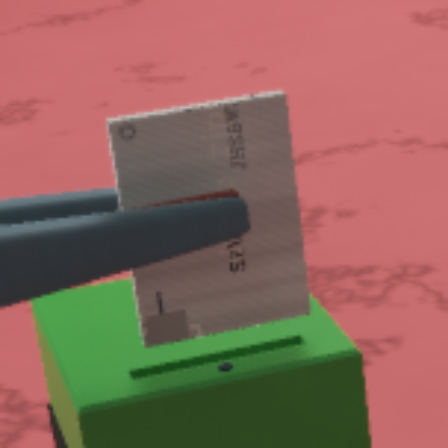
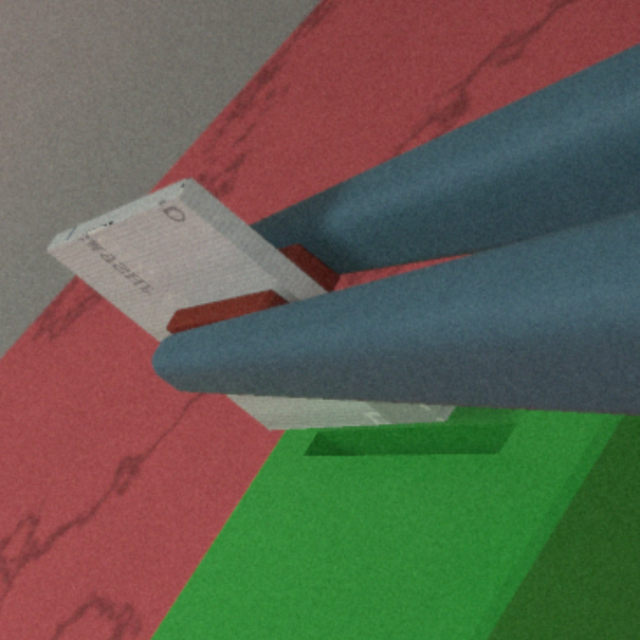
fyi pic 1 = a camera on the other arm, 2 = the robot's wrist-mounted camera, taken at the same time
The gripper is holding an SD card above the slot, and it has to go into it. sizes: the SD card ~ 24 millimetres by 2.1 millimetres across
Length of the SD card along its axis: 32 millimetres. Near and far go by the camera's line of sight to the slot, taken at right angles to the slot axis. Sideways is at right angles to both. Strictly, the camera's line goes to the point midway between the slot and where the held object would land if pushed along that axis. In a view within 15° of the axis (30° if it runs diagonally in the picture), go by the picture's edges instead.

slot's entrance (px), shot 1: [217, 357]
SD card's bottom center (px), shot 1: [227, 329]
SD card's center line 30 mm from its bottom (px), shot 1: [198, 120]
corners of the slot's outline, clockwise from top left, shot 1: [127, 371], [300, 335], [306, 343], [132, 379]
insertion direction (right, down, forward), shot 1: [0.07, 0.89, 0.45]
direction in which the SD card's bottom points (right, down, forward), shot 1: [0.07, 0.89, 0.45]
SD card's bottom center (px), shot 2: [355, 418]
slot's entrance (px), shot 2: [398, 441]
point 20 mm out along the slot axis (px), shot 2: [246, 316]
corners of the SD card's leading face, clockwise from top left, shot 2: [281, 415], [459, 403], [447, 422], [270, 431]
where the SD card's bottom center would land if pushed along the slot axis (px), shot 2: [383, 441]
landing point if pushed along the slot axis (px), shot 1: [231, 354]
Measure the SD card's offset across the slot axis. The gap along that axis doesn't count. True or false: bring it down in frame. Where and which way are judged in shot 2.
False
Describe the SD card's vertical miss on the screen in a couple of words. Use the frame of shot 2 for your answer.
Too far down
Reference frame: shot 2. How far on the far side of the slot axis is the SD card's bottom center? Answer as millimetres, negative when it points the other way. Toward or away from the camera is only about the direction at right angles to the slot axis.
1.7
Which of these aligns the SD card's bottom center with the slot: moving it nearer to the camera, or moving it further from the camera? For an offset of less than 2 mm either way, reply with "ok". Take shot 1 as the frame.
ok
